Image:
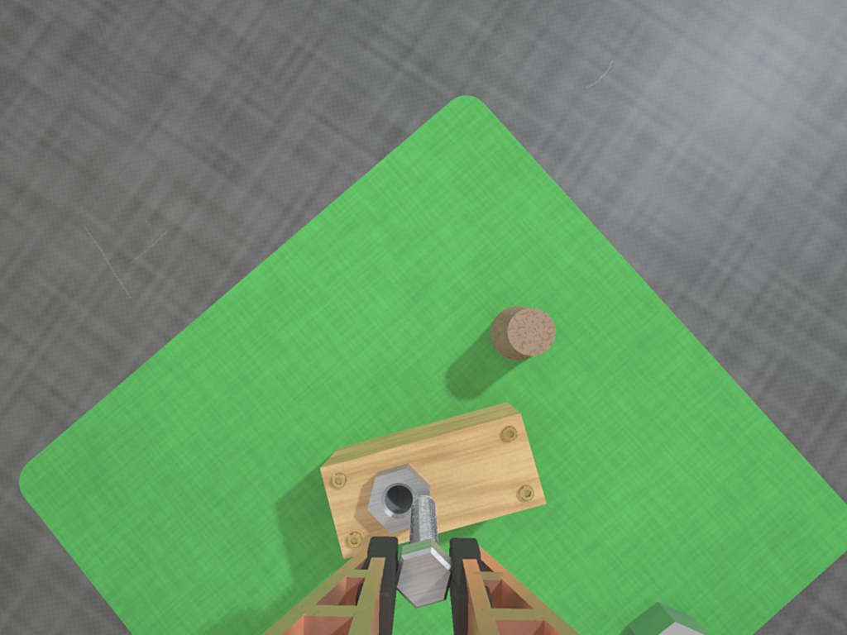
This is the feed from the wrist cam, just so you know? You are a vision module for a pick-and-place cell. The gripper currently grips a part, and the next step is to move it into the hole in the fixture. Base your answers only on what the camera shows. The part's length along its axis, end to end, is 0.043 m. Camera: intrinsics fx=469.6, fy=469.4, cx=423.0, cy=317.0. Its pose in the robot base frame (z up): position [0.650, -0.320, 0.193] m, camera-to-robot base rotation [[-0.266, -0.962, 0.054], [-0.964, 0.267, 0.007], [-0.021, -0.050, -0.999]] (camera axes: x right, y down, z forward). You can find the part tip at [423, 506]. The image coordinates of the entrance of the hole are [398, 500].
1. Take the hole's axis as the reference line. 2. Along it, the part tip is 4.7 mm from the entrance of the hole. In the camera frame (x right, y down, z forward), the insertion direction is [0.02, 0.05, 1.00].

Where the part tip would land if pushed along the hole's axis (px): [424, 501]
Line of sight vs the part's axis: 21°
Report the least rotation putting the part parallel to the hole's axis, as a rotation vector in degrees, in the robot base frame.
[-1, 2, 0]
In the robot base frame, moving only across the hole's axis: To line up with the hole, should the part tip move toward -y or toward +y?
+y
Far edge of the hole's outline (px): [396, 515]
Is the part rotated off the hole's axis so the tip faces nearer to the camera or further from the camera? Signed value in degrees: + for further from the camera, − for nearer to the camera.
-2
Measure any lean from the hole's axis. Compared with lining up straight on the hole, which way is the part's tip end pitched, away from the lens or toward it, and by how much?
Toward the lens, 2°
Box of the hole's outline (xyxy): [384, 486, 412, 515]
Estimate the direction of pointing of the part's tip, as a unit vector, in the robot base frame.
[0.04, 0.01, -1.00]
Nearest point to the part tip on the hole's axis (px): [397, 505]
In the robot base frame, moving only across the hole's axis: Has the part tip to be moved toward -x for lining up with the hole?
No
